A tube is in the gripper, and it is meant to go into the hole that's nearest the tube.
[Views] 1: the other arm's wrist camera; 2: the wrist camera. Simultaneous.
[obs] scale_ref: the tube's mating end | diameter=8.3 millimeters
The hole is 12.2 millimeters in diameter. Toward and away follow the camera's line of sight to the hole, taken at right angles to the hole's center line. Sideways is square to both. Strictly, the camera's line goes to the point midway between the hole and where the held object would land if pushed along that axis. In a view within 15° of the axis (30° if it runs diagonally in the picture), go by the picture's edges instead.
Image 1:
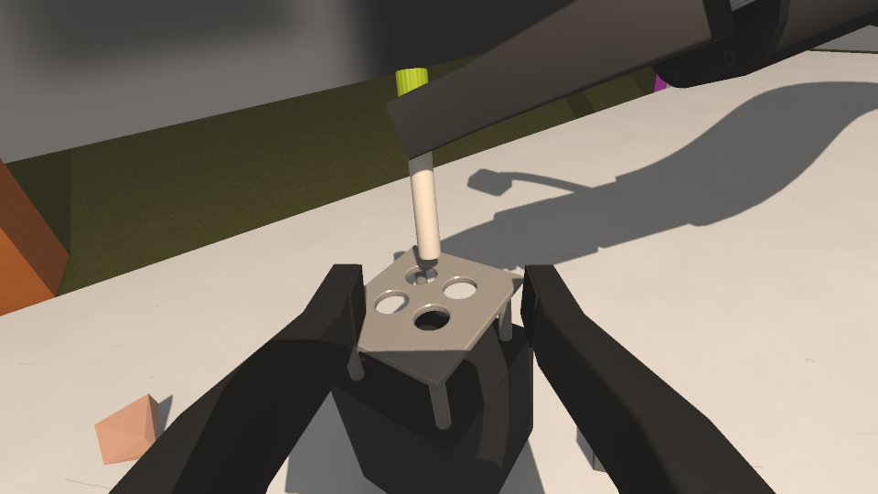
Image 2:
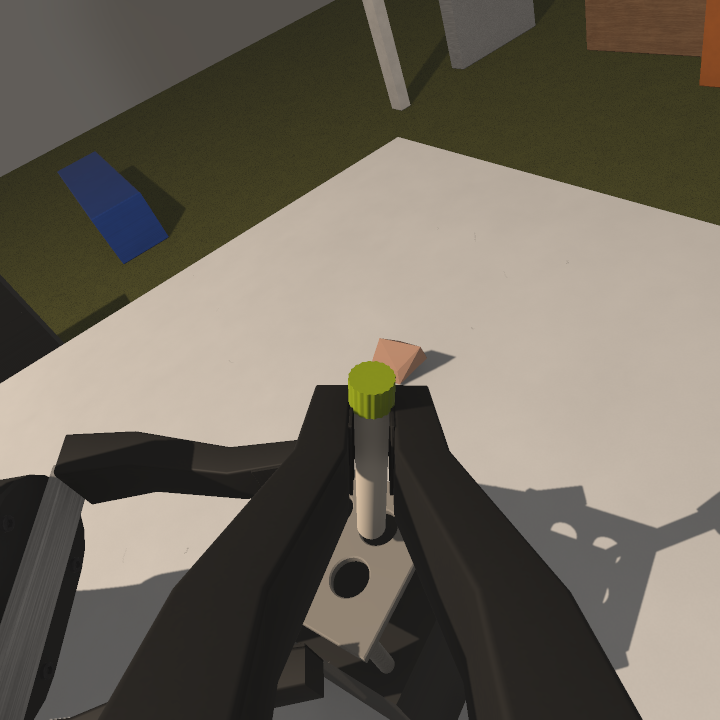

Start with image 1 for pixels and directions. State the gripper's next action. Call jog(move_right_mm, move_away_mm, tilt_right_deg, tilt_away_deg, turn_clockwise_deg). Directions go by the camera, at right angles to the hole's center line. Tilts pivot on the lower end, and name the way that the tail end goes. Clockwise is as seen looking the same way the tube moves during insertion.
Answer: jog(-4.4, 0.7, -3, -17, 0)
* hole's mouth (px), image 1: [420, 274]
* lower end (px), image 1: [430, 256]
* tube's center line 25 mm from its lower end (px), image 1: [423, 188]
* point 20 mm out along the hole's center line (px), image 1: [413, 228]
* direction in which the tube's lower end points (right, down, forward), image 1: [0.09, 0.96, 0.26]
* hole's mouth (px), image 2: [378, 526]
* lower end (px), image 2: [371, 527]
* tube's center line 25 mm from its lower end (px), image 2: [371, 479]
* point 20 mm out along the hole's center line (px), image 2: [358, 492]
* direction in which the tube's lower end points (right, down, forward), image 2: [0.00, 0.72, 0.69]
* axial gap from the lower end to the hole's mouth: 8 mm
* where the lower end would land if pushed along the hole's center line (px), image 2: [378, 540]
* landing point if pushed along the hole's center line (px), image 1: [432, 273]
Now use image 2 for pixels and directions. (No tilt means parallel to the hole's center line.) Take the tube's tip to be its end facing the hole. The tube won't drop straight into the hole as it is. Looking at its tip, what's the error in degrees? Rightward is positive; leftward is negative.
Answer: -15°
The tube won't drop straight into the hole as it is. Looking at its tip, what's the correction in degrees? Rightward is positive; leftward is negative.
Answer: +15°
